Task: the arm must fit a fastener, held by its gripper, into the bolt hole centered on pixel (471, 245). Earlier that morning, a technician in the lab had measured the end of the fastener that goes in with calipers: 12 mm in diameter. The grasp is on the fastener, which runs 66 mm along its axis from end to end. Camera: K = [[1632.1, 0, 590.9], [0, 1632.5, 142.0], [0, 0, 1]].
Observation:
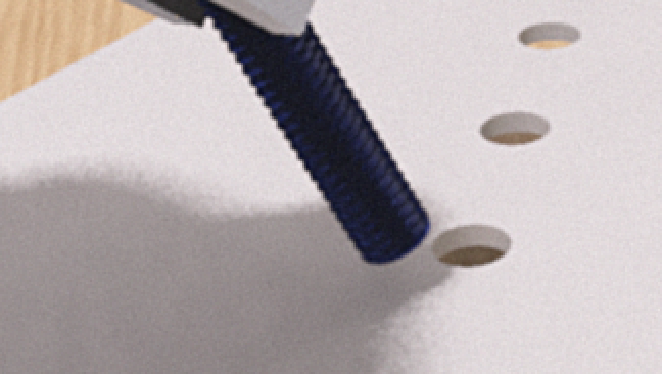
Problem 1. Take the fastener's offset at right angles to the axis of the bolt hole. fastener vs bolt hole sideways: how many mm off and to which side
11 mm, left
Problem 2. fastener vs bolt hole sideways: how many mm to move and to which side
11 mm, right
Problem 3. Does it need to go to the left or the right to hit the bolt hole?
right
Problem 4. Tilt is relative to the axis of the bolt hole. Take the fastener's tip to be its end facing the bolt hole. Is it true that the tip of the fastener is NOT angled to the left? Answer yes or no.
yes
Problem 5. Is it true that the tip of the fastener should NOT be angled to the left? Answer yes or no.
no
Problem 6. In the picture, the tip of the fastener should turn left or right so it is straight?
left
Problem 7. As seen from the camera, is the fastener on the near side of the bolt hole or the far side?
near
